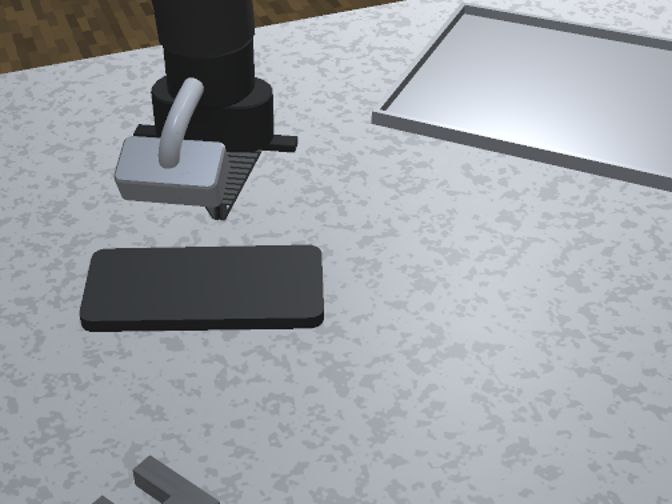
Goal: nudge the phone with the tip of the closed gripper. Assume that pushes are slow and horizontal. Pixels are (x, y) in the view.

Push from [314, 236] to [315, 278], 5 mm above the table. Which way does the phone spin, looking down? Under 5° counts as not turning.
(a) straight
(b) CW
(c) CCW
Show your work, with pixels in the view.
In the view, it goes mostly down.
The center of mass is at [204, 287].
The push's line passes right of the center of mass.
Pushing down, right of the center of mass, turns it clockwise.
Answer: b
